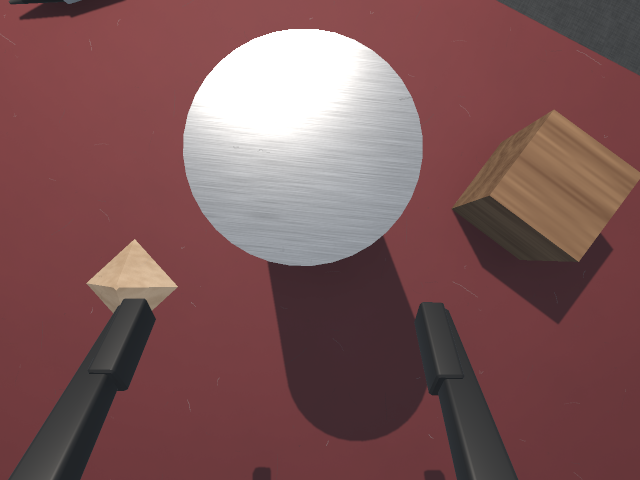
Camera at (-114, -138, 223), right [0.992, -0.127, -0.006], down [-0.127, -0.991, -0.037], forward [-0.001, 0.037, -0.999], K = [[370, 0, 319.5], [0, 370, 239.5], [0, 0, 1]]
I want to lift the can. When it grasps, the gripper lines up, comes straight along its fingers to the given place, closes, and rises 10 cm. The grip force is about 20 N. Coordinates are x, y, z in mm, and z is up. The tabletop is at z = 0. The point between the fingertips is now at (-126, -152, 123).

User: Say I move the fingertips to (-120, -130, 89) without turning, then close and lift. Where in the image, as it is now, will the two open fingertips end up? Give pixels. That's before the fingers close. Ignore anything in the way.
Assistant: (203, 232) and (399, 234)

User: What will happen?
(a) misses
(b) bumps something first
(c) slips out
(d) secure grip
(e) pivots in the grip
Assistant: c

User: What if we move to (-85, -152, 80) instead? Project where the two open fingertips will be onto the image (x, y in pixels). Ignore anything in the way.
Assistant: (308, 278) and (494, 281)

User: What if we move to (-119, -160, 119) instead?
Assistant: (185, 330) and (441, 333)

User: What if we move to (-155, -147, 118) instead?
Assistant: (56, 299) and (307, 302)

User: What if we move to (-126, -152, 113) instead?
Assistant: (167, 303) and (407, 306)
